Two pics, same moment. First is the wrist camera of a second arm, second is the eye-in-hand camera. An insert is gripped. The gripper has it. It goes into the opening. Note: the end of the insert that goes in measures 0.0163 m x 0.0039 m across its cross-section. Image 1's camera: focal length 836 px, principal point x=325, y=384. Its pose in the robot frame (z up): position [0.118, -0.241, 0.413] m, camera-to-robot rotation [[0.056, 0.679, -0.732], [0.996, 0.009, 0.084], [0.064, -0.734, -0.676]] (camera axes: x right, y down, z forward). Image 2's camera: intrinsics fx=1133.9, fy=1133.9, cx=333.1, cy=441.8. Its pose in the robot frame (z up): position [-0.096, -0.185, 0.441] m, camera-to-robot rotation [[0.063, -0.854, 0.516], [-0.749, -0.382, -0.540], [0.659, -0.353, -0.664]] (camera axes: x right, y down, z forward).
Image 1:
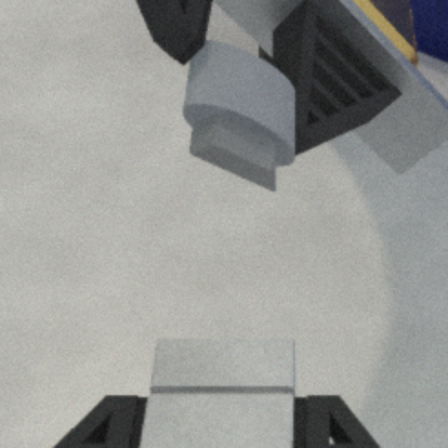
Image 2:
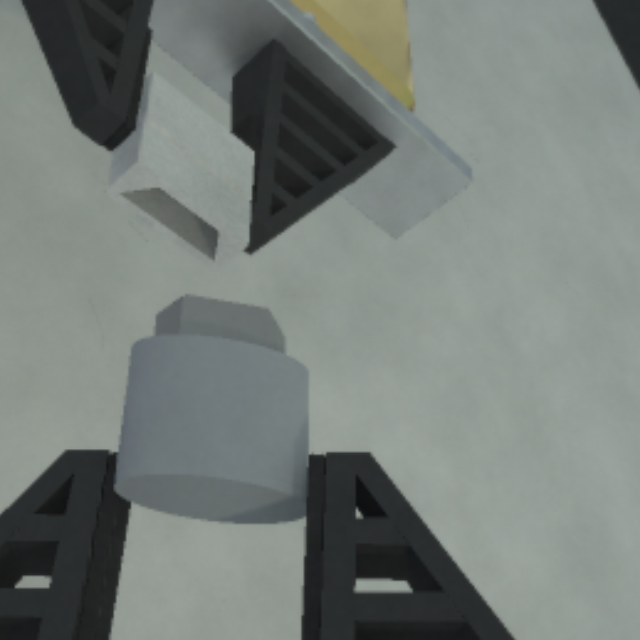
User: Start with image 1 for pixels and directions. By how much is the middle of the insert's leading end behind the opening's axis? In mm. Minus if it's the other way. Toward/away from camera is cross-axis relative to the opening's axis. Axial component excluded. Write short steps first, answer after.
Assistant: Image 1: leading end at x=238, y=166, opening at x=228, y=355
Image 2: leading end at x=224, y=311, opening at x=178, y=219
Let g be the gap along the axis, d the offset away from image 1's camera, and s the offset to the right in image 1
s ≈ -1.4 mm
In image 1 it looks 31.8 mm out along the axis: 0.77 g - 0.64 d = 31.8
In image 2 it looks 10.3 mm out along the axis: 0.64 g + 0.7 d - 0.32 s = 10.3
Solving: g = 30.1 mm, d = -13.5 mm
Answer: -13.5

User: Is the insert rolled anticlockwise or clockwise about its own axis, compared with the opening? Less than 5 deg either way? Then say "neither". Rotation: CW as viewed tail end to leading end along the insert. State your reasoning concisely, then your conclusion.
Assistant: Across its leading end, its midline runs from x=197, y=147 to x=277, y=183
Matched to the opening, that would run from x=194, y=166 to x=282, y=165
So it's rolled about 31° anticlockwise
Answer: anticlockwise
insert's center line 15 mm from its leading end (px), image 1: x=241, y=114
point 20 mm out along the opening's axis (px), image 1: x=236, y=267
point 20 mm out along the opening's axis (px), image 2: x=166, y=313
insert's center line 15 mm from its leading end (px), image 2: x=219, y=403
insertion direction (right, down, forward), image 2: [-0.01, -0.77, 0.64]
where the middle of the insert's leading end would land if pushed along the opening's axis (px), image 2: x=236, y=162
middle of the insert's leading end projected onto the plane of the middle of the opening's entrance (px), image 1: x=224, y=294
